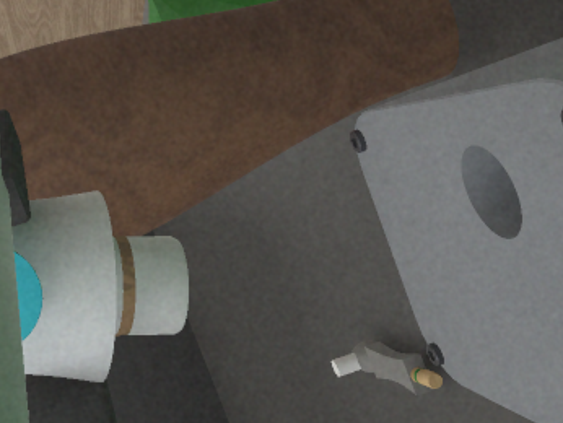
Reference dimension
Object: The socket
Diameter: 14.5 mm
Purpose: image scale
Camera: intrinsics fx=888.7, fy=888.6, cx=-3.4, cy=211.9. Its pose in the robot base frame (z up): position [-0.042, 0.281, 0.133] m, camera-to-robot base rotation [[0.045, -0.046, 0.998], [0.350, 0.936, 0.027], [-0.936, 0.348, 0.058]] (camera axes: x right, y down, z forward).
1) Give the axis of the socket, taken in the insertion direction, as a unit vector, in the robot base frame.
[0.00, 0.00, -1.00]
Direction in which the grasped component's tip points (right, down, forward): [1.00, -0.01, 0.07]
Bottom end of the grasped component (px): (175, 285)
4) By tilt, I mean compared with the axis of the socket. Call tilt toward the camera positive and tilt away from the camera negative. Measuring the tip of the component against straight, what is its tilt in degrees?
-11°
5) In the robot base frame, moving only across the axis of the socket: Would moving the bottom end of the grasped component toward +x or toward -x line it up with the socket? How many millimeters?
+x, 3.9 mm
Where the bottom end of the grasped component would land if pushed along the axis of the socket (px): (495, 168)
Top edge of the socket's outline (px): (469, 146)
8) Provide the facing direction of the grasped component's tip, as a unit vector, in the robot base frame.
[0.11, 0.35, -0.93]
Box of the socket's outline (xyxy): [461, 145, 521, 238]
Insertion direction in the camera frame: [0.94, -0.35, -0.06]
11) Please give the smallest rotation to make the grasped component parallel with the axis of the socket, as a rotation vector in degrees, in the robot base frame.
[-20, 7, 0]
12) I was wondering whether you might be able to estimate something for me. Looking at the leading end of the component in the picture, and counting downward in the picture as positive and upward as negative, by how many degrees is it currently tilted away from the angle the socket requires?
+19°
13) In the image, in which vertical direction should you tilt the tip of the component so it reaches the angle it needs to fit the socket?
Up
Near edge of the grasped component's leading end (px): (188, 282)
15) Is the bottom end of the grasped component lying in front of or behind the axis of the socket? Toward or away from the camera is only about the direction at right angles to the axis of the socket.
In front
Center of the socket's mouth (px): (490, 192)
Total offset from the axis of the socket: 5.3 mm
